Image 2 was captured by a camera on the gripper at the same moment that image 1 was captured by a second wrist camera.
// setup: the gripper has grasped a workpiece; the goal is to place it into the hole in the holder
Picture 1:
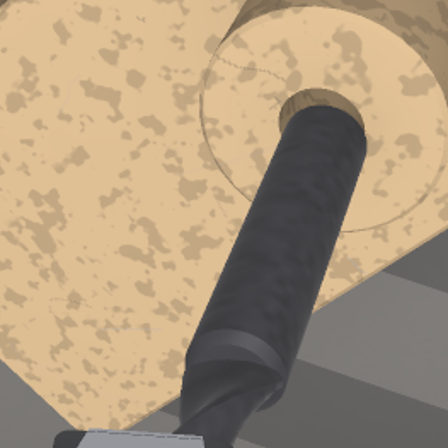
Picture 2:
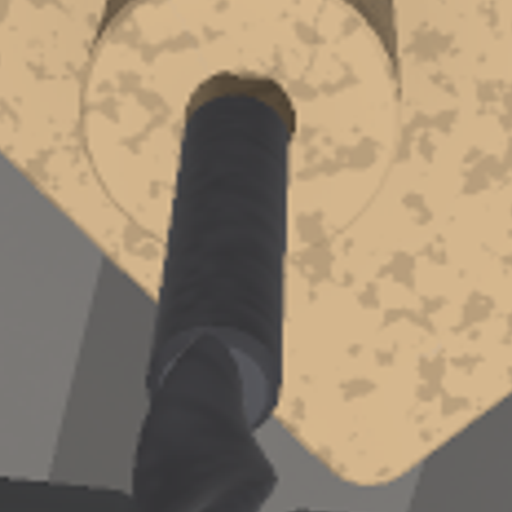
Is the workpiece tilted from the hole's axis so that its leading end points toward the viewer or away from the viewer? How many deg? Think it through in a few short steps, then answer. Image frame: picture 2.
If it were straight, the workpiece would be seen about 23° from end-on
It's seen about 24° from end-on
Its back end leans 24 - 23 = 1° away from the viewer, so its leading end points toward the viewer
=> toward, 1 deg
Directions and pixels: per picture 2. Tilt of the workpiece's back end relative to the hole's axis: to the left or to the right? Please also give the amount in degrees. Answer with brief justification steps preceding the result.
Leading end at (236, 139)
30 mm back along its center line: (209, 433)
If it were straight, that would be at (202, 416)
The difference has a component of 9.0 px to the right
At about 23.97 px/mm, that's 9.0 / 23.97 = 0.4 mm
Its back end leans asin(0.4 / 30) = 1° that way, so its leading end points to the left
=> right, 1 deg
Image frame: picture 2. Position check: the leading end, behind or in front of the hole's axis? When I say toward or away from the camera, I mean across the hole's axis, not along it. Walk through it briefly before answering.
Picture 2: leading end at (236, 139), hole at (240, 121)
Picture 1: leading end at (326, 138), hole at (321, 127)
Let g be the gap along the axis, d the offset away from picture 2's camera, and s the offset to the right in picture 2
s ≈ -0.1 mm
In picture 2 it looks 1.0 mm out along the axis: 0.38 g + 0.93 d = 1.0
In picture 1 it looks 0.5 mm out along the axis: 0.54 g - 0.22 d - 0.81 s = 0.5
Solving: g = 1.0 mm, d = 0.7 mm
=> behind
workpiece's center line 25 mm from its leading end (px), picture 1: (239, 360)
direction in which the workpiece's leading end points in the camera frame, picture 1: [0.23, -0.55, 0.80]
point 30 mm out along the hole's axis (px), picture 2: (208, 389)
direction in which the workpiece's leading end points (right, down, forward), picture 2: [-0.01, -0.42, 0.91]
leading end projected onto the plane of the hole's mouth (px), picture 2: (237, 131)
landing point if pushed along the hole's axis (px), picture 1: (330, 130)
